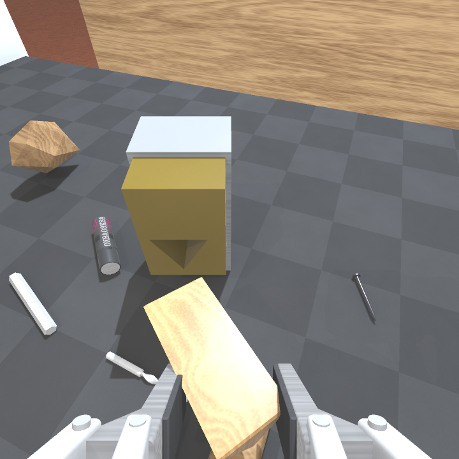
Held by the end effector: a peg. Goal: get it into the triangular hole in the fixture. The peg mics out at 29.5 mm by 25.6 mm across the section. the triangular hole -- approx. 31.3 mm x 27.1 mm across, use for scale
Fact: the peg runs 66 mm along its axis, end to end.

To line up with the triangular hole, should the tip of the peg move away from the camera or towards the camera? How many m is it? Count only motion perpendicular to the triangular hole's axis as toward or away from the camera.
away, 0.001 m

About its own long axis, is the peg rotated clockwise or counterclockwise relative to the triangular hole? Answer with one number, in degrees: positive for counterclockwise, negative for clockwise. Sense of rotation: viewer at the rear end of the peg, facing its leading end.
0

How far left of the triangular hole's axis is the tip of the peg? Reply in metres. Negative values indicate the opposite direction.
-0.001

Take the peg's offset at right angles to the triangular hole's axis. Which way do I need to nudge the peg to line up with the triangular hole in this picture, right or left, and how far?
Left, 1 mm

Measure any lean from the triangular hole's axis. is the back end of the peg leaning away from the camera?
no

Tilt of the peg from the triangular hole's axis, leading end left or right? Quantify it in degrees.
left, 31 deg

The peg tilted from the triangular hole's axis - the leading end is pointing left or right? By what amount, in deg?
left, 31 deg

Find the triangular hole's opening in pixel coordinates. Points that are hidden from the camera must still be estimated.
(180, 250)

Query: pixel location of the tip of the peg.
(175, 299)

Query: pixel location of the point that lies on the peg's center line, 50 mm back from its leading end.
(231, 396)

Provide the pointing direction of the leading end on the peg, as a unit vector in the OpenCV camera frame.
[-0.54, -0.60, 0.60]

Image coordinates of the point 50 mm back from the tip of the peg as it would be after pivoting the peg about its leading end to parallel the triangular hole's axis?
(159, 421)

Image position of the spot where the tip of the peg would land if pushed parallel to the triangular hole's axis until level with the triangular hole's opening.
(182, 249)
